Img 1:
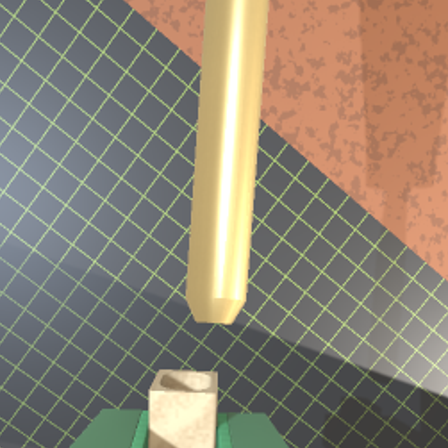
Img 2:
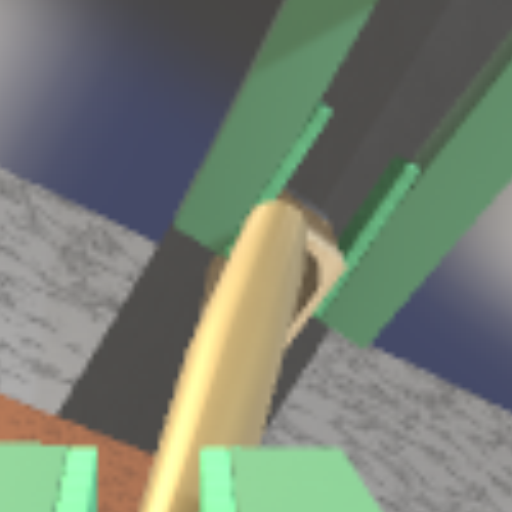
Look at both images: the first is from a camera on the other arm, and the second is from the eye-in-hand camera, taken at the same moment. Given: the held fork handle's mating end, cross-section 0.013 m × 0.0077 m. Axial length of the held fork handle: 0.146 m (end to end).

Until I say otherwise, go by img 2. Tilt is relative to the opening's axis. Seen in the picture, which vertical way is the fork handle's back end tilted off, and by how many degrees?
Down, 5°
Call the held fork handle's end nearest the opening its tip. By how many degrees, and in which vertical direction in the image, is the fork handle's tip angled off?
5° up
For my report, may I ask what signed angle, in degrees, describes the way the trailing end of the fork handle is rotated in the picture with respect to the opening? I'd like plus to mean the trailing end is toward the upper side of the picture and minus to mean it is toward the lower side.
-5°
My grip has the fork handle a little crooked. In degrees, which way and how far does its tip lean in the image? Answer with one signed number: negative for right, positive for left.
-6°
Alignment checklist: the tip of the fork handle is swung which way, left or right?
right
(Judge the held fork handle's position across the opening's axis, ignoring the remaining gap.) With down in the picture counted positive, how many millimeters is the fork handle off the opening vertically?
-8.4 mm
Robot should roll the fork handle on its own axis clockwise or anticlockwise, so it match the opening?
clockwise
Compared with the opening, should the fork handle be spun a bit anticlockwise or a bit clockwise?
clockwise
